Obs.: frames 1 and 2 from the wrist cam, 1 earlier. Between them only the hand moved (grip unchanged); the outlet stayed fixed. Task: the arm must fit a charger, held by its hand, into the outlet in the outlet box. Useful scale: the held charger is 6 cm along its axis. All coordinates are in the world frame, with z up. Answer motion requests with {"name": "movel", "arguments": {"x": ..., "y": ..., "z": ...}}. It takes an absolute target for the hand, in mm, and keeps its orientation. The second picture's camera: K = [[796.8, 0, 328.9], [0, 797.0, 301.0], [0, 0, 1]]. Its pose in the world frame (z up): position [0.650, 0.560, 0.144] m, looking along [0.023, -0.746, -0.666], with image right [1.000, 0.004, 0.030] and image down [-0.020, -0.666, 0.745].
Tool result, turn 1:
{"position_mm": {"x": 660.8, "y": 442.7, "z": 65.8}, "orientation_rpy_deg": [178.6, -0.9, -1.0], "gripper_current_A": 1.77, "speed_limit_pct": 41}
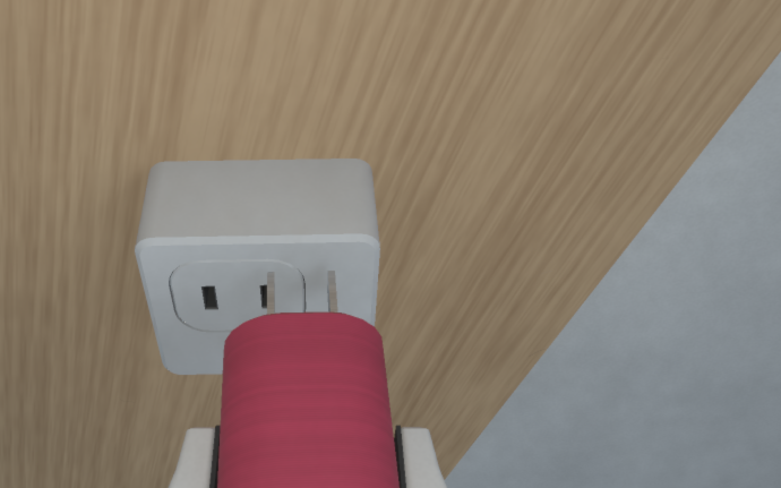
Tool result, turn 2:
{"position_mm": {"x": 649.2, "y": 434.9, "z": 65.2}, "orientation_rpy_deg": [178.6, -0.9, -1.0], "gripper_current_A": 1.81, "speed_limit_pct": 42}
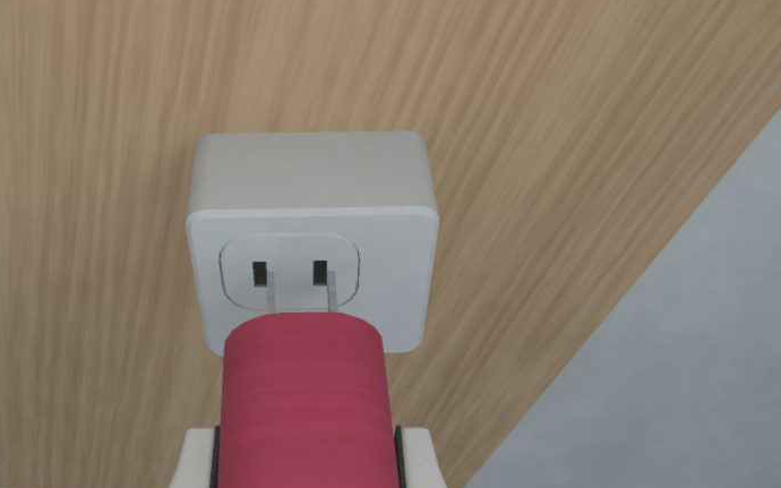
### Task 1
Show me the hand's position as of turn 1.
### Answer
{"x": 660.8, "y": 442.7, "z": 65.8}

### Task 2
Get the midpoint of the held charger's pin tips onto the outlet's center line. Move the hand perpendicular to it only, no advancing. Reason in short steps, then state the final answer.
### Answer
Now at {"x": 649.2, "y": 434.9, "z": 65.2}
Move by {"x": -2.3, "y": 0.4, "z": 0.0}
x: 649.2 - 2.3 = 646.9
y: 434.9 + 0.4 = 435.3
z: 65.2 + 0.0 = 65.2
=> {"name": "movel", "arguments": {"x": 646.9, "y": 435.3, "z": 65.2}}

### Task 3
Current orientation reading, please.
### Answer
[178.6, -0.9, -1.0]
